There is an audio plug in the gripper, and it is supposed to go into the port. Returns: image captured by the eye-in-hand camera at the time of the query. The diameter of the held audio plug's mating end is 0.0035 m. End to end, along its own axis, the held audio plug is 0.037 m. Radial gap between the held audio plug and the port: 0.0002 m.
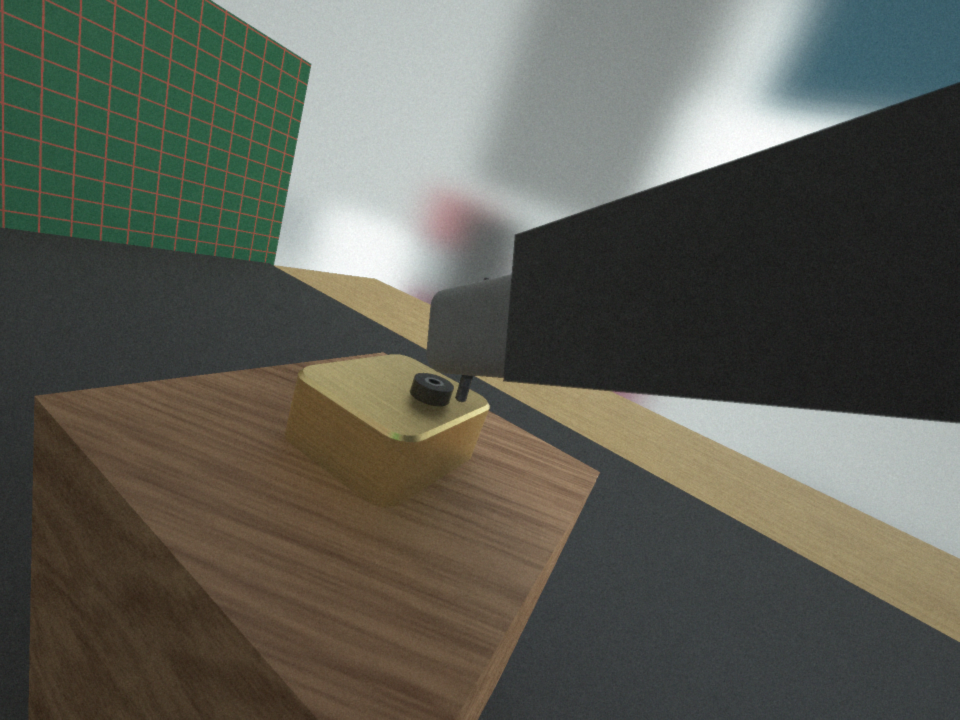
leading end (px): (460, 400)
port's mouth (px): (434, 381)
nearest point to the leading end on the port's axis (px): (434, 381)
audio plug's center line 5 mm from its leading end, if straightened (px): (465, 386)
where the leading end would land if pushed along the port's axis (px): (459, 401)
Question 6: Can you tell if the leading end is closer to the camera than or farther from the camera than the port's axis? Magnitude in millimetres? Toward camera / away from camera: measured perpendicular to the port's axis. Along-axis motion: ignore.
9 mm closer
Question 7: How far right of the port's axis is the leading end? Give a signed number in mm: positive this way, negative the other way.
+10
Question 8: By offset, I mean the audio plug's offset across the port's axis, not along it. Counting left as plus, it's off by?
-10 mm
